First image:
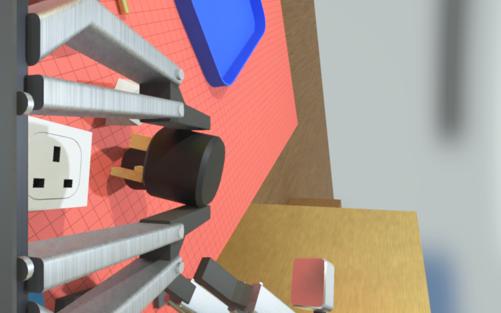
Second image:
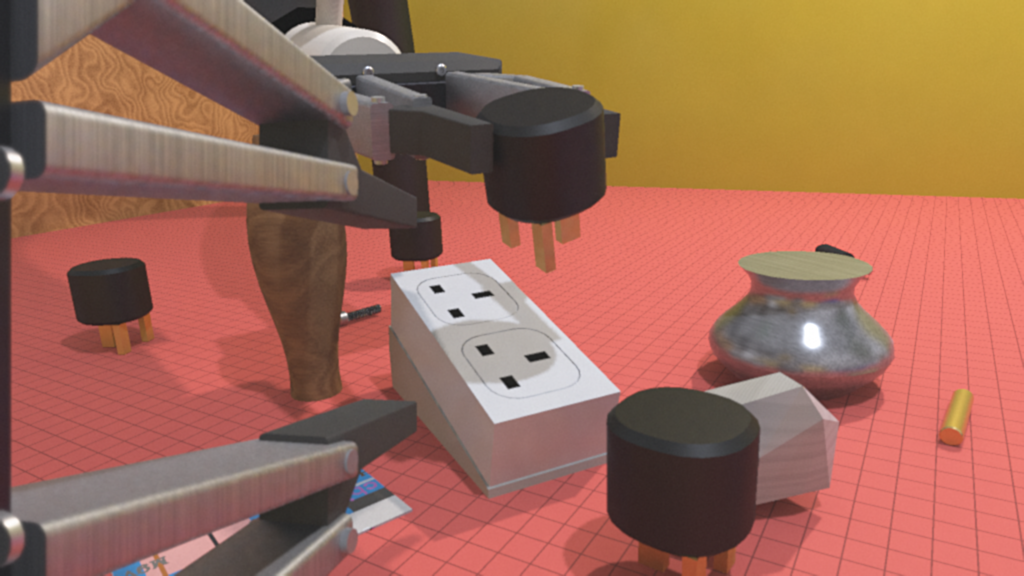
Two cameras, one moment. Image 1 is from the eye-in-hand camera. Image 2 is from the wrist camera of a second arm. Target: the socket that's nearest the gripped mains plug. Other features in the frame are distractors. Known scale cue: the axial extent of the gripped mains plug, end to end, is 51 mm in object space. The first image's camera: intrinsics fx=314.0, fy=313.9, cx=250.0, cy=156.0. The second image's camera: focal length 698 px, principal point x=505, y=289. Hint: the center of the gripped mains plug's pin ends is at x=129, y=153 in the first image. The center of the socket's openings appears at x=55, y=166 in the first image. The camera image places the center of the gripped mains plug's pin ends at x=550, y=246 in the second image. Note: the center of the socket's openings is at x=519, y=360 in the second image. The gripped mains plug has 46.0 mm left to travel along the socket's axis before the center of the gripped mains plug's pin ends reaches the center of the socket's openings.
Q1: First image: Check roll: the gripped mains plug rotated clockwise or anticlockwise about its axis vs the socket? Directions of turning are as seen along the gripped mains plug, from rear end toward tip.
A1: Anticlockwise

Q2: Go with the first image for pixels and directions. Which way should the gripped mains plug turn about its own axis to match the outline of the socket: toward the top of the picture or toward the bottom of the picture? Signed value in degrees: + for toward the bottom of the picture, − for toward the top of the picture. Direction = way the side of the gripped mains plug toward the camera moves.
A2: -5.5

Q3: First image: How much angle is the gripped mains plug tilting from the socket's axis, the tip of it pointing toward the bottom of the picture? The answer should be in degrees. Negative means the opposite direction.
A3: -11.4

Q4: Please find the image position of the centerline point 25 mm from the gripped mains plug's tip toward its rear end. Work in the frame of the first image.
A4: x=170, y=162

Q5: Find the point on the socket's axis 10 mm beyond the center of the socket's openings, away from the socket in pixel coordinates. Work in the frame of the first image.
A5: x=71, y=167

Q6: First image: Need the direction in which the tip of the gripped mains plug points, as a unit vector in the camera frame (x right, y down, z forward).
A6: [-0.96, -0.21, 0.18]

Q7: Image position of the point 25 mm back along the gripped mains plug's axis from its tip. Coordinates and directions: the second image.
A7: x=544, y=181

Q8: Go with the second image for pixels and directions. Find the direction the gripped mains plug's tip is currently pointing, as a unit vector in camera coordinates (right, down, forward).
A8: [0.11, 0.83, 0.54]

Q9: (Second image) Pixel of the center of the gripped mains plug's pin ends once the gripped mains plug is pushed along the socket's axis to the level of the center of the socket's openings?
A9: x=539, y=355

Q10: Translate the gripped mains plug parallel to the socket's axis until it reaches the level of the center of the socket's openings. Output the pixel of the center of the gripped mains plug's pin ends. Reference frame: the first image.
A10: x=56, y=152

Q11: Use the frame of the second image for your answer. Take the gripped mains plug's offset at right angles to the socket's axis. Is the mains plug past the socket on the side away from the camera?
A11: Yes
